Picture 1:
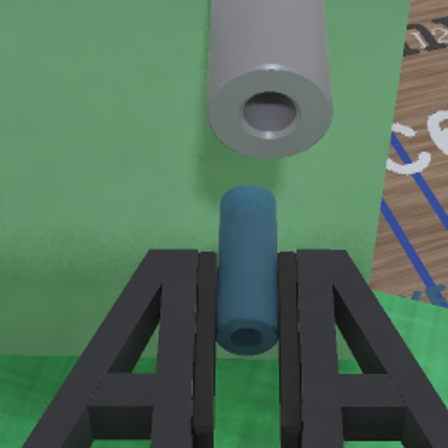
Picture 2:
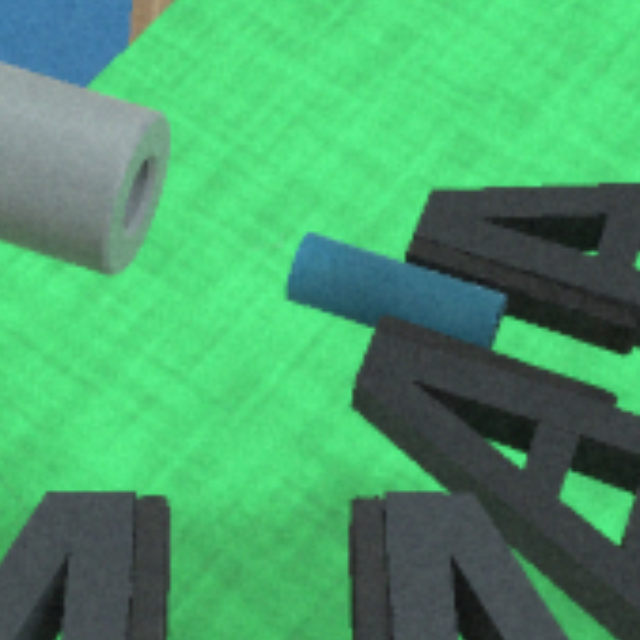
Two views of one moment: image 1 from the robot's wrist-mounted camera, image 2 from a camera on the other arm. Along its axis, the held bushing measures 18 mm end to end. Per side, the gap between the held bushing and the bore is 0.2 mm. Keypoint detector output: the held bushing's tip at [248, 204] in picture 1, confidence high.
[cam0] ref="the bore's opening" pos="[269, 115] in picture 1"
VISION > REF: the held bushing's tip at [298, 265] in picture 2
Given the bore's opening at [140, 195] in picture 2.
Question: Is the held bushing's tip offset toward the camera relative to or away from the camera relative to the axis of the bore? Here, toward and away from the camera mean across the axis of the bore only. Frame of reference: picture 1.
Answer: toward
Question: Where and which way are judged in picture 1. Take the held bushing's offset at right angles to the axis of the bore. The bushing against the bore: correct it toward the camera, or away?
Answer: away
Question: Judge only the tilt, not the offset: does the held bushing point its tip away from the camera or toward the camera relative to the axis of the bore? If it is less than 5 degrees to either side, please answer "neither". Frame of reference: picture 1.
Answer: neither
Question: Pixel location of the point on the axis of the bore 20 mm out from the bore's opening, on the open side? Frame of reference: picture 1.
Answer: [272, 241]
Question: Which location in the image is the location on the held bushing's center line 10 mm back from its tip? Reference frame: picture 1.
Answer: [247, 276]
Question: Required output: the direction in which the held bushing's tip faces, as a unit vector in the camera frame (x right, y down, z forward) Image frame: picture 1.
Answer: [0.01, -0.66, 0.75]
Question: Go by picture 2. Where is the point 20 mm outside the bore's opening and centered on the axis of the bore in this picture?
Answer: [354, 263]
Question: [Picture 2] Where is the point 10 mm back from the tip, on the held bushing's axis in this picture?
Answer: [408, 302]
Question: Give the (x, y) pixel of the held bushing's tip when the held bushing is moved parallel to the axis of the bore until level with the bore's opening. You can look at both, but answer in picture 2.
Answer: [128, 211]
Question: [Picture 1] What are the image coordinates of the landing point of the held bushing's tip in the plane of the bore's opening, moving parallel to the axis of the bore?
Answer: [248, 108]
